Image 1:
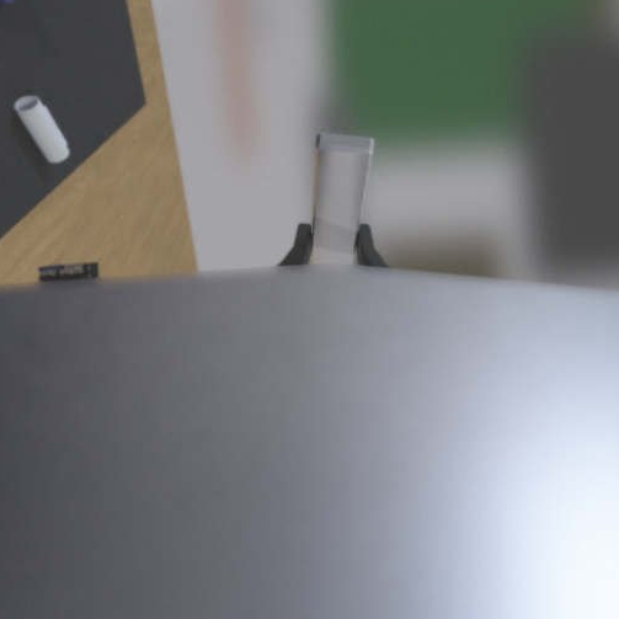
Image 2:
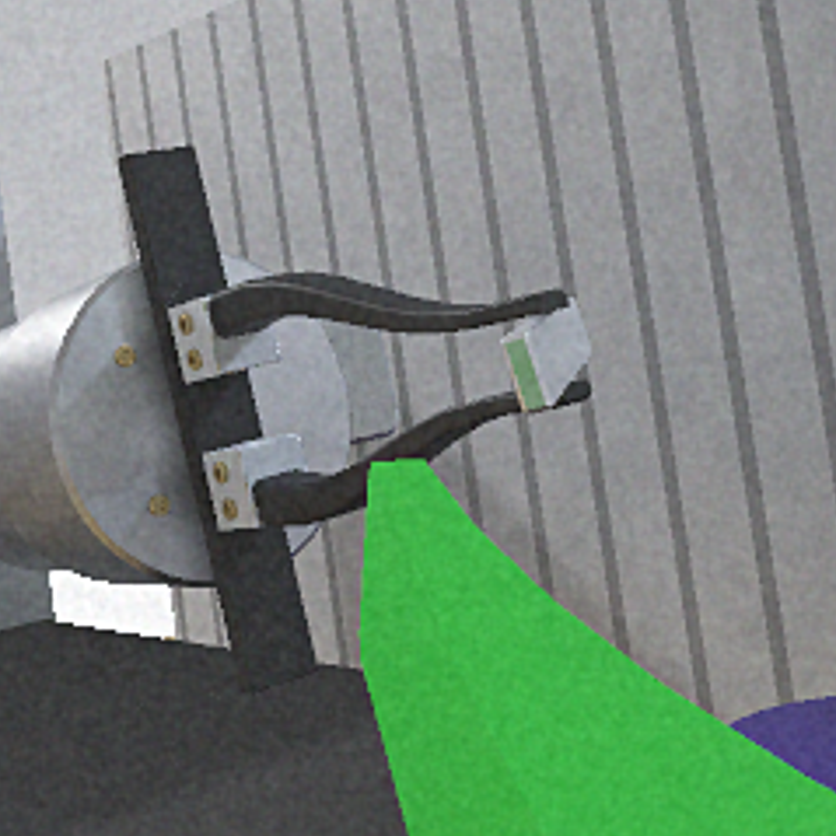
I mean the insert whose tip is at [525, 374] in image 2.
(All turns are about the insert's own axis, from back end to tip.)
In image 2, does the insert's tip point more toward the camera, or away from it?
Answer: Toward

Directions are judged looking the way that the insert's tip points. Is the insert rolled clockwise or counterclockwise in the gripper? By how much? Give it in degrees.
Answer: Clockwise, 4°
